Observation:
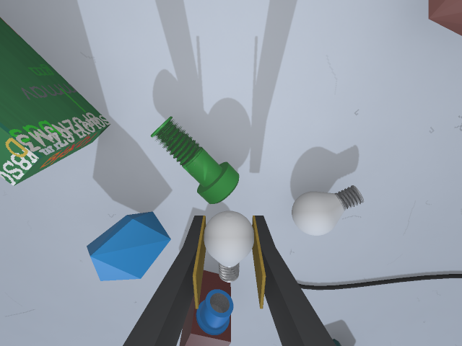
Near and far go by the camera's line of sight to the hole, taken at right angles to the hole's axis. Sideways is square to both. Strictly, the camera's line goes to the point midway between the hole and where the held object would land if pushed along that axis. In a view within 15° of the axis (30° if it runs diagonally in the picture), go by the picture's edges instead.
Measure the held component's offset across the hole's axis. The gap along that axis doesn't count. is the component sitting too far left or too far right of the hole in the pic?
too far left

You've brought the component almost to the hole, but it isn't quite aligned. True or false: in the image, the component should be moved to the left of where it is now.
False

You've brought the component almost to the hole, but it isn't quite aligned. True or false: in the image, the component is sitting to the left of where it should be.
True

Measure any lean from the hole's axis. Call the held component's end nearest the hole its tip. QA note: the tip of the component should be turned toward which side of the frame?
Left

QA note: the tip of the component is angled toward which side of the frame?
Right

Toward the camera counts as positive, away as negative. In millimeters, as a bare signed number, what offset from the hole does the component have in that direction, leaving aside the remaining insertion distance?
2
